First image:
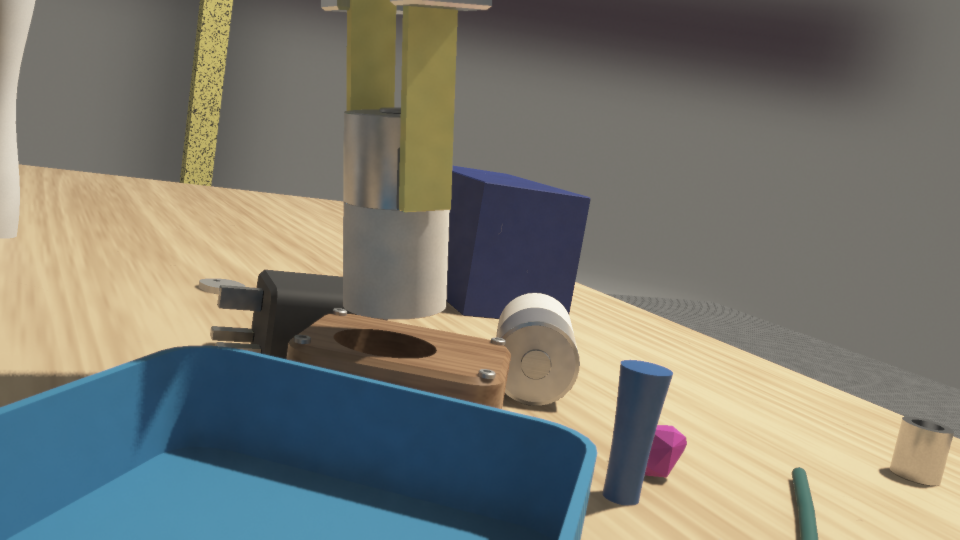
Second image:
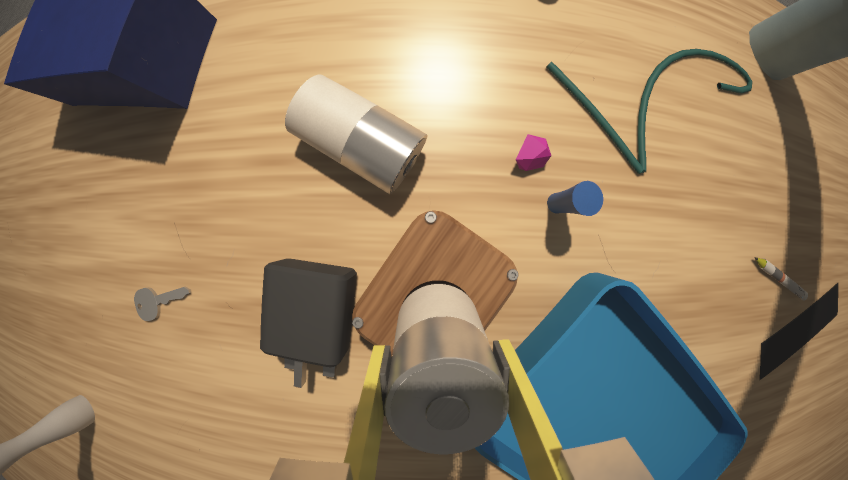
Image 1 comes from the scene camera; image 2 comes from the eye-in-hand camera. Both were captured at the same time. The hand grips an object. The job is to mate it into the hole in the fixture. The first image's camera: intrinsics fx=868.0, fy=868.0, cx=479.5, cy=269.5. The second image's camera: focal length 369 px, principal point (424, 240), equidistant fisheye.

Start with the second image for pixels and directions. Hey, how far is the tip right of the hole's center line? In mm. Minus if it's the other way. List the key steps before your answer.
Tip at (437, 321), hole at (437, 317)
Gap along the axis ≈ 12.5 mm
Pushed straight in, it lands at (436, 314)
Its miss has a component of 0.5 px left
Scale that way ≈ 2.25 px/mm
Offset = 0.5 / 2.25 = 0.2 mm
Final answer: -0.2
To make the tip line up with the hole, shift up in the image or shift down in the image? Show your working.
Tip at (437, 321), hole at (437, 317)
Gap along the axis ≈ 12.5 mm
Pushed straight in, it lands at (436, 314)
Its miss has a component of 2.7 px up in the image
Scale that way ≈ 2.17 px/mm
Offset = 2.7 / 2.17 = 1.2 mm
Final answer: Down
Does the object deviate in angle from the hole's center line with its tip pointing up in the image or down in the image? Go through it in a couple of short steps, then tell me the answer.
Tip at (437, 321)
50 mm back along its center line: (445, 389)
If it were straight, that would be at (444, 367)
The difference has a component of 22.5 px down in the image
At about 3.15 px/mm, that's 22.5 / 3.15 = 7.1 mm
Its rear end leans asin(7.1 / 50) = 8° that way, so its tip points up in the image
Final answer: Up
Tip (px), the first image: (394, 305)
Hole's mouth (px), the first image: (385, 343)
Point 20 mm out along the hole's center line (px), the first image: (394, 282)
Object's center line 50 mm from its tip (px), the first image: (397, 149)
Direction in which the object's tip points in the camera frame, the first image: [-0.04, 0.97, 0.23]
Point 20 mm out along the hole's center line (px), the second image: (439, 329)
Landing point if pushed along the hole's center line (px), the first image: (388, 342)
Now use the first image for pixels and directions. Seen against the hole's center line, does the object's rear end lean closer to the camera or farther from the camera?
Closer
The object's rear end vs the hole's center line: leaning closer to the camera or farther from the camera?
Closer
